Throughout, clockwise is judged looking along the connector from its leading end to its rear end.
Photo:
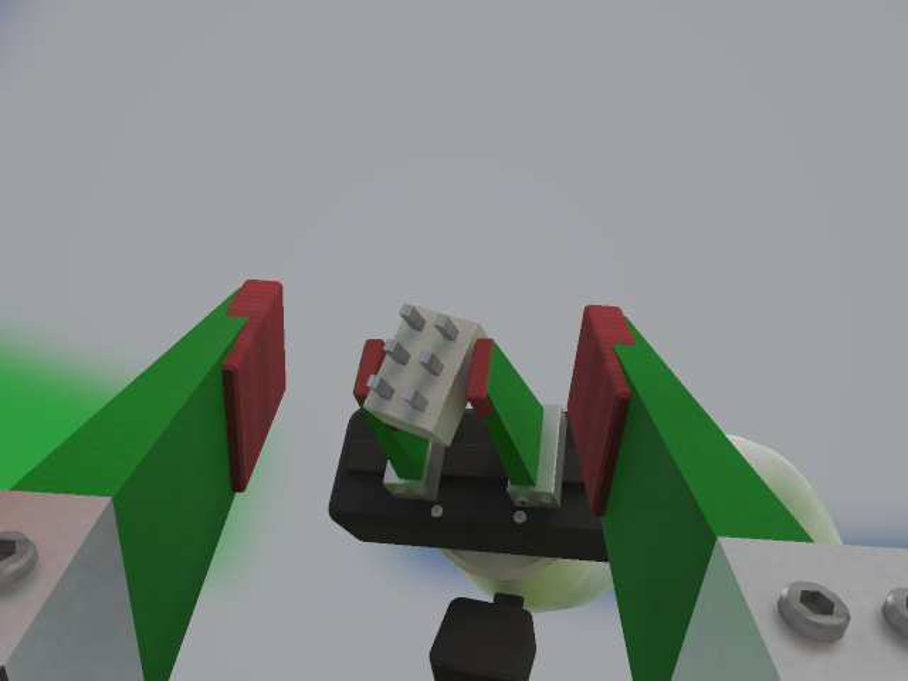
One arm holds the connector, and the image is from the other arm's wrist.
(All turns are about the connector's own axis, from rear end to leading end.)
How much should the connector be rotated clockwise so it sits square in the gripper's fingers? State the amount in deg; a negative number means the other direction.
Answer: -17.2
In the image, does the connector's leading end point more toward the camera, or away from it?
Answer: toward
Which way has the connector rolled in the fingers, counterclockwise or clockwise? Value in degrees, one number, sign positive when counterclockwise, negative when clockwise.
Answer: -17.2
